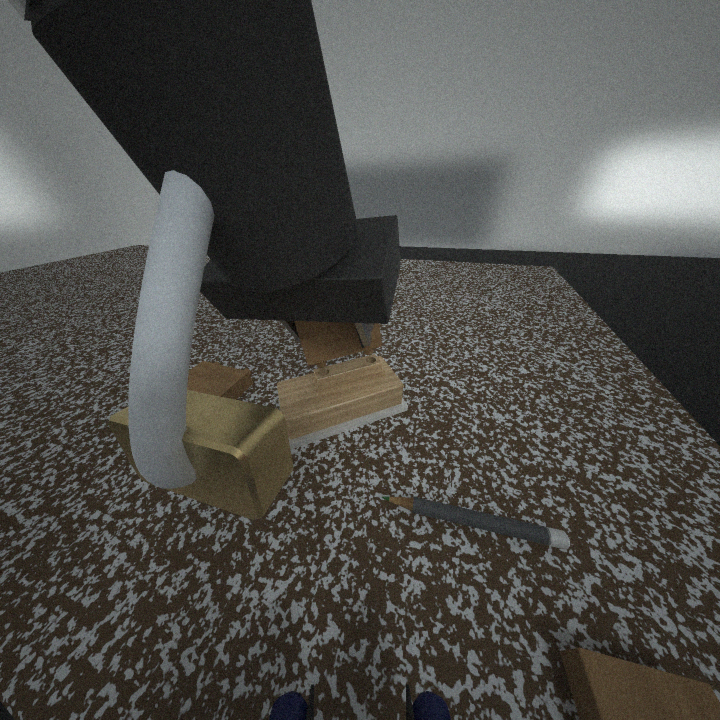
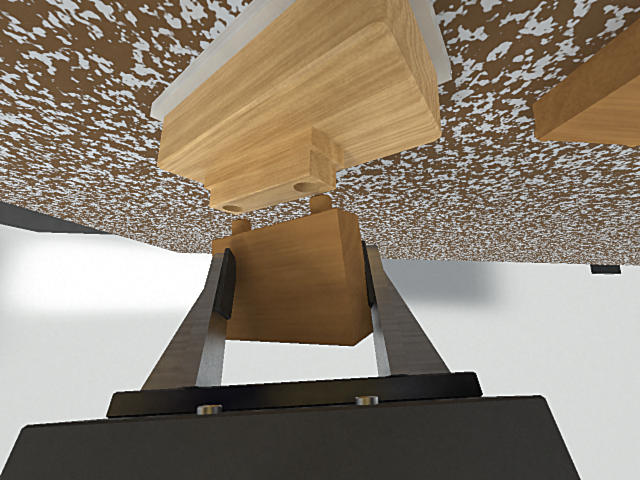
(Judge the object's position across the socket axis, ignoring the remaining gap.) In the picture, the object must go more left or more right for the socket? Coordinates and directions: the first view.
More right
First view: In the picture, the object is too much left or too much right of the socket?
Too much left
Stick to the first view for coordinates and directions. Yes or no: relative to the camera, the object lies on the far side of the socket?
Yes
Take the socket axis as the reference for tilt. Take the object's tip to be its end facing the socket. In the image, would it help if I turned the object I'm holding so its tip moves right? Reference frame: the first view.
No
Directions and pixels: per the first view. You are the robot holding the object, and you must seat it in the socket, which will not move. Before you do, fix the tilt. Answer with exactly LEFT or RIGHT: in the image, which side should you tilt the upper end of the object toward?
RIGHT
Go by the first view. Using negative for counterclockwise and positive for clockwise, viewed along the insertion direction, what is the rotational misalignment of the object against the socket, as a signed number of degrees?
+5°
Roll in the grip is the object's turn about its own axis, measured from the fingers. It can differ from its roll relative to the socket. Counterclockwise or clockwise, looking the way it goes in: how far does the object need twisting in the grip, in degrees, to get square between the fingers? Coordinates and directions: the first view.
clockwise, 32 degrees
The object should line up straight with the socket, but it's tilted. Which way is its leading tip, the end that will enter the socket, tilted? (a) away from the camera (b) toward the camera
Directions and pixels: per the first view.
b
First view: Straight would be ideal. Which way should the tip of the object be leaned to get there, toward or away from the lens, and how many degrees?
Away from the lens, 6°
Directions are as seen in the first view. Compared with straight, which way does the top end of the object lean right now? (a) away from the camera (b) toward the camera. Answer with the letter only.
a
